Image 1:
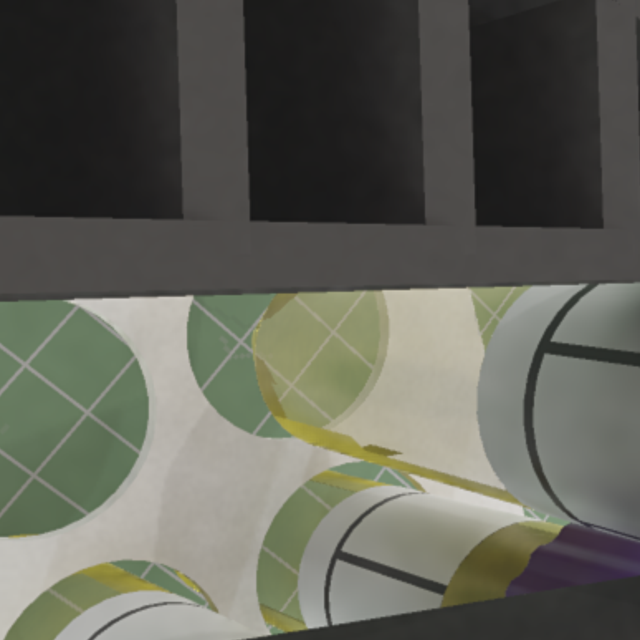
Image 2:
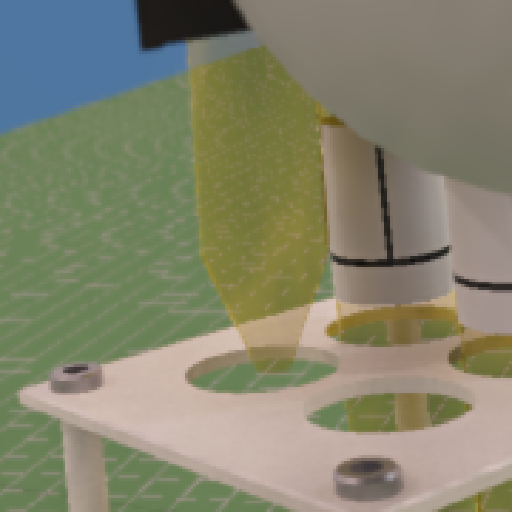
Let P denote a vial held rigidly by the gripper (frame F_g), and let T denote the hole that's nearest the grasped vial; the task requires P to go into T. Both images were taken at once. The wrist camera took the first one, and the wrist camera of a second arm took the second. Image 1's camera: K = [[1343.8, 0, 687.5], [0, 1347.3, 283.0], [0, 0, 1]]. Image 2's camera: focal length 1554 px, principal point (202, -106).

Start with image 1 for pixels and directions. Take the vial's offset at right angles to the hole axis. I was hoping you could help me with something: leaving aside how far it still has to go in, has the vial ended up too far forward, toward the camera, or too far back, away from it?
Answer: forward

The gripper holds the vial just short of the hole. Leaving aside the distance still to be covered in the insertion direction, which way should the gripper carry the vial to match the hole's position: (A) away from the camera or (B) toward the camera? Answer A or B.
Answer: A

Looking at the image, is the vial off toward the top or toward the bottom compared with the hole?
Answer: It's off toward the bottom of the image.

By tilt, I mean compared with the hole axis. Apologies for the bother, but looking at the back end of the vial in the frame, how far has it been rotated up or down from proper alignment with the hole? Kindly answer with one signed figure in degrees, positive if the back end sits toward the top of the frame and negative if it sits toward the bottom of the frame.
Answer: -2.1°

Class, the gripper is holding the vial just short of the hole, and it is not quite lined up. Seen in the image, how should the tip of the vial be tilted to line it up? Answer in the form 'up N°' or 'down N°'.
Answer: down 2.1°
